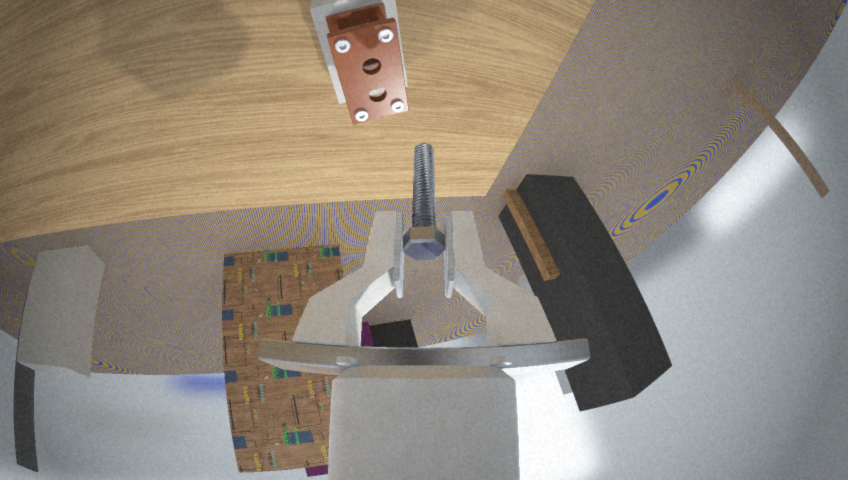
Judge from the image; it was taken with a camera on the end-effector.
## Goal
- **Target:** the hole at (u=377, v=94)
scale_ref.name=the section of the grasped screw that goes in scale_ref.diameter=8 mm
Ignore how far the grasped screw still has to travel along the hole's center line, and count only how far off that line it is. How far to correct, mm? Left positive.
10.3 mm
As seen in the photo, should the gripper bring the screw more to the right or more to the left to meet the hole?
It should bring it more to the left.
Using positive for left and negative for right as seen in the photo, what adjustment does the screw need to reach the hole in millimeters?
+10.3 mm
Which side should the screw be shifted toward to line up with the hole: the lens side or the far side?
the lens side
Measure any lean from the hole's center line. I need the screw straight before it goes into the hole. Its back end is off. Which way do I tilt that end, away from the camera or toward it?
Away from the camera.
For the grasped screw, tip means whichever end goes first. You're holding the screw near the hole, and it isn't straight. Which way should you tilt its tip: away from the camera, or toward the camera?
toward
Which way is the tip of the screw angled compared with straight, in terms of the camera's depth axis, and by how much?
Away from the camera, 4°
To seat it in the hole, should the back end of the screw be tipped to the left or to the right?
right
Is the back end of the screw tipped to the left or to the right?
left
